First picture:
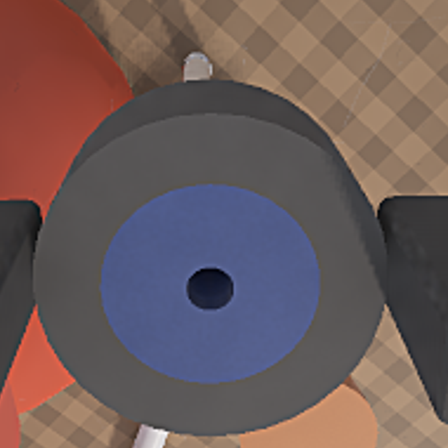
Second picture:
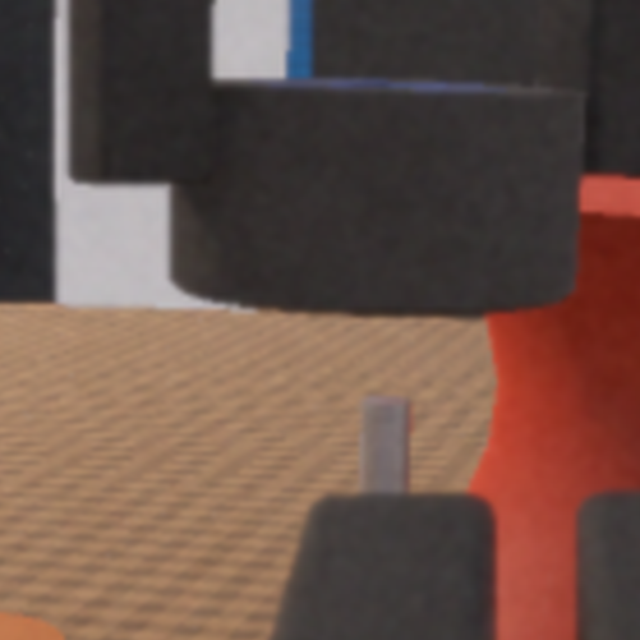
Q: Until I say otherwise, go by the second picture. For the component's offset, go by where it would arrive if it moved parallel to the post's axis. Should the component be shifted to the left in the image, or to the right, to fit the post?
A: It should be shifted to the right.
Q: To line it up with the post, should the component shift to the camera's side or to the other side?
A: the other side
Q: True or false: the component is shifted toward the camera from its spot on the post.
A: True
